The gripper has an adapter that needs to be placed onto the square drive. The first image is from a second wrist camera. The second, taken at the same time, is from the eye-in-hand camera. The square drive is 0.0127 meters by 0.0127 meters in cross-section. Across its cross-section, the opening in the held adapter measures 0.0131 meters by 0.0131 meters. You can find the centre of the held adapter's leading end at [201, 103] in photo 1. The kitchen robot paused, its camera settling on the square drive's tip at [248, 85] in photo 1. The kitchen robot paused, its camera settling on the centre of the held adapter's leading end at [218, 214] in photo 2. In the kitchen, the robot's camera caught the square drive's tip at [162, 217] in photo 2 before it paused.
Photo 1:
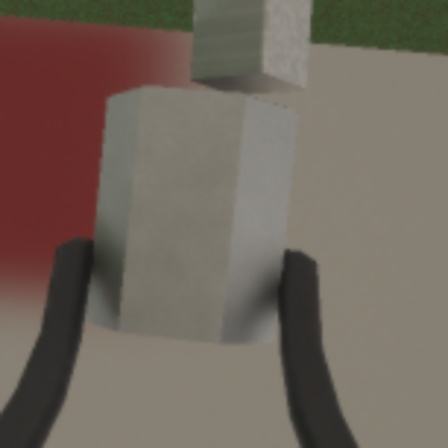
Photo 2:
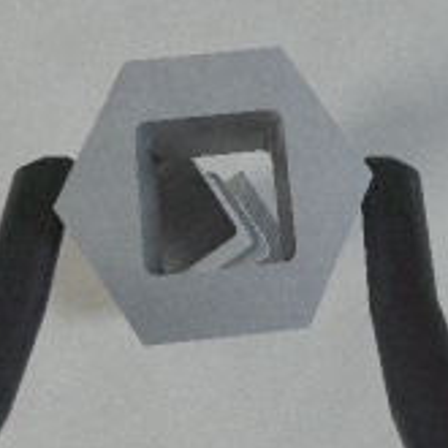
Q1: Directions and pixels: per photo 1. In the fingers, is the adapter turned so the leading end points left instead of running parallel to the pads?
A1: no
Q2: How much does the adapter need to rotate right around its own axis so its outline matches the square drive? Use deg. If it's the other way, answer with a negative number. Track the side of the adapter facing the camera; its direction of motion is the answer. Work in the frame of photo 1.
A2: -29
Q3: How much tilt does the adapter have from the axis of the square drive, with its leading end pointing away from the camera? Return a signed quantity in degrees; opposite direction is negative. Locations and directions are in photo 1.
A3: -1
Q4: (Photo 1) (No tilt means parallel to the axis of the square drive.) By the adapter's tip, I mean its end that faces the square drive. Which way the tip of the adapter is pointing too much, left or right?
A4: It points too much to the right.
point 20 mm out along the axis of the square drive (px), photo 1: [239, 223]
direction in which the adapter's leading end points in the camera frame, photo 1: [0.10, -0.99, -0.05]
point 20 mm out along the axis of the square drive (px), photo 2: [143, 210]
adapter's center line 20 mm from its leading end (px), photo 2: [216, 201]
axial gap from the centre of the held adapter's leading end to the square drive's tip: 3 mm
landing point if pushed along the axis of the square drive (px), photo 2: [220, 215]
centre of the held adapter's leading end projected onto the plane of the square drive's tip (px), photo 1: [203, 83]
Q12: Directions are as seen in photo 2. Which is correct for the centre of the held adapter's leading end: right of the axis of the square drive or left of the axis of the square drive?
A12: right
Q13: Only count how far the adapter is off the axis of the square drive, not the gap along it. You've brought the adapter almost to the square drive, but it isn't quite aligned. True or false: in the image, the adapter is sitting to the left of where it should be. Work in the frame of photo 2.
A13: False
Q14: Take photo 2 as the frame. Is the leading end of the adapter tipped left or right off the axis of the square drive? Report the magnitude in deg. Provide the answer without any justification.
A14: 2 deg left
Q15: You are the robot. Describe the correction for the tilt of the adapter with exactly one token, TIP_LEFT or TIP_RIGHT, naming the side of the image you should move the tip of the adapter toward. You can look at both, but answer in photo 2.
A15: TIP_RIGHT
